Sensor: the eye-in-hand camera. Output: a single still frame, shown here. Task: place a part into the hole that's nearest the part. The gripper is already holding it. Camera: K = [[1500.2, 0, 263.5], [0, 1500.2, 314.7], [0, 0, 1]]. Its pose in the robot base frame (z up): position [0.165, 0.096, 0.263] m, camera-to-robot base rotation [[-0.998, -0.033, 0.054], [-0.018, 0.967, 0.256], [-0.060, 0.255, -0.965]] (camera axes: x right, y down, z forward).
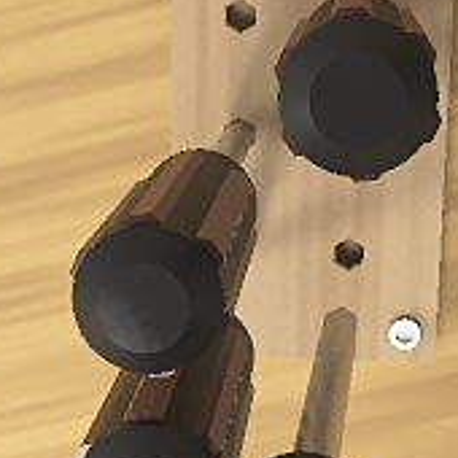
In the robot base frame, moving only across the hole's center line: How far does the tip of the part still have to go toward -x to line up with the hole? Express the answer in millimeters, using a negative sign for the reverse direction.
1
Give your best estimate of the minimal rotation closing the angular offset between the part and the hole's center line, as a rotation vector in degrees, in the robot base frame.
[1, -2, 0]
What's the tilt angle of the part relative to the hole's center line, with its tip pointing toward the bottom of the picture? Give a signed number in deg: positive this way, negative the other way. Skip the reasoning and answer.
-1
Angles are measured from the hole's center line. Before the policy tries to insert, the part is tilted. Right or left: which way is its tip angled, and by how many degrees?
Right, 2 degrees
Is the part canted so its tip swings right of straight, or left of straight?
Right
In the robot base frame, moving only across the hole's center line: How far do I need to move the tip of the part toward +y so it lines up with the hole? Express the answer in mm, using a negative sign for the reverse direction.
0
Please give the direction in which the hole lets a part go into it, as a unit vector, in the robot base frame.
[0.00, 0.00, -1.00]
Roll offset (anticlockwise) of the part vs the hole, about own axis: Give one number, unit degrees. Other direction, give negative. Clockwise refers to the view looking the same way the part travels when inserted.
0
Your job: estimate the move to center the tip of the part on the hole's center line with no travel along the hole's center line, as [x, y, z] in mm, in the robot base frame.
[-0.9, -0.3, 0.0]
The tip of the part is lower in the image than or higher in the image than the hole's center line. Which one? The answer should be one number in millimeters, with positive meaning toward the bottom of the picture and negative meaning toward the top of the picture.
0
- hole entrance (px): (349, 254)
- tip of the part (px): (340, 322)
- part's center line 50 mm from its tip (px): (318, 444)
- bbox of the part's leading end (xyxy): [325, 306, 357, 339]
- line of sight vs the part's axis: 16°
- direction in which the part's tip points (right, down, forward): [0.10, -0.27, 0.96]
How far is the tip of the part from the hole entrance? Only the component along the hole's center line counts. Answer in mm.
Can't tell exactly when looking along the axis: probably 29 to 56 mm. A side view would help.
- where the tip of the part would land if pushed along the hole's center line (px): (343, 255)
